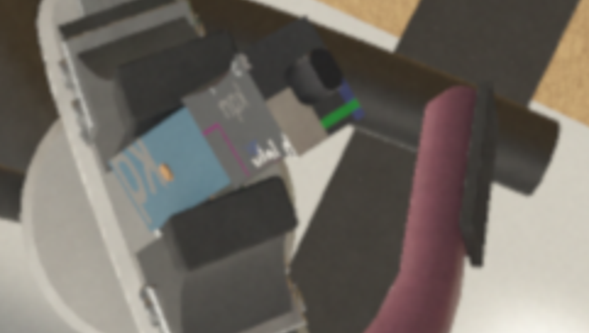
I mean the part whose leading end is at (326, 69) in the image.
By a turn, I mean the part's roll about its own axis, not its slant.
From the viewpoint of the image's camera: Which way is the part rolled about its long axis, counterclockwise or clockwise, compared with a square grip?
counterclockwise
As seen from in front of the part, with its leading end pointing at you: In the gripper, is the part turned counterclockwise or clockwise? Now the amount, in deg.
counterclockwise, 12°
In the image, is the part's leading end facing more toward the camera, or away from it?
toward
